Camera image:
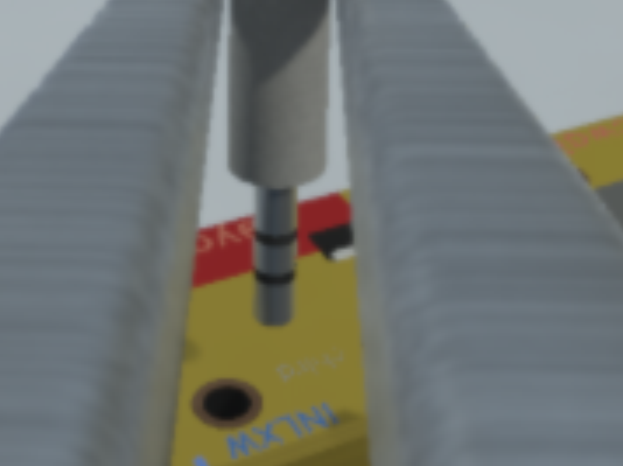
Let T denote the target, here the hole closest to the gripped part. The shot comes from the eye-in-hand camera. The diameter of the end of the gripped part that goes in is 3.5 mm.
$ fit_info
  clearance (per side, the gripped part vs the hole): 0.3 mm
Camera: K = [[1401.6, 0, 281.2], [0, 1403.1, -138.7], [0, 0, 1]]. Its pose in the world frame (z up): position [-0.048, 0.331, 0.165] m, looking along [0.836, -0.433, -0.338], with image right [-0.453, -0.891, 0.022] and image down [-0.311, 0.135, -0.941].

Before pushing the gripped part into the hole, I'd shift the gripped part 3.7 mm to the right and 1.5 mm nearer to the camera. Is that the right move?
Not yet. That move goes the wrong way. Tilt the gripped part's tail end 5 deg nearer to the camera, pivoting on its leading end. Move the gripped part 3.7 mm to the left and 1.5 mm nearer to the camera. Then slide it straight in.

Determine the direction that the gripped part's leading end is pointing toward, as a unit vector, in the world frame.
[-0.07, 0.03, -1.00]

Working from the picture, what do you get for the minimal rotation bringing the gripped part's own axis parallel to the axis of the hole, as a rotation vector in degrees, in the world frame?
[-2, -4, 0]

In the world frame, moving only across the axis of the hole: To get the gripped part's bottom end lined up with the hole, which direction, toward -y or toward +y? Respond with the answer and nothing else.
+y

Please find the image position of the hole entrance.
(227, 403)

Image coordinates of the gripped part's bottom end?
(273, 319)

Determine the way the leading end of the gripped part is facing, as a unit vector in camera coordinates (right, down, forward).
[-0.02, 0.96, 0.26]

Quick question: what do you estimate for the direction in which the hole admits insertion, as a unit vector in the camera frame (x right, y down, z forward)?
[-0.02, 0.94, 0.34]

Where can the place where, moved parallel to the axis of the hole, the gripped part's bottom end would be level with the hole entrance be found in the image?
(272, 390)
